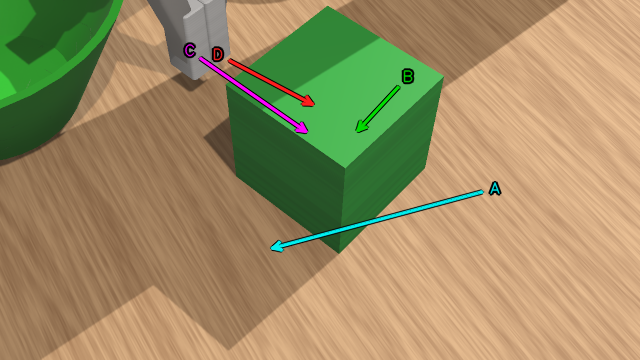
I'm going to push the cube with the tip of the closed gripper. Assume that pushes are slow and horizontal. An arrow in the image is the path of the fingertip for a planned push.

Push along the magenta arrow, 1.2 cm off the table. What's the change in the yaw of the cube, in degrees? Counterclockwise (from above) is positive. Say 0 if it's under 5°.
0
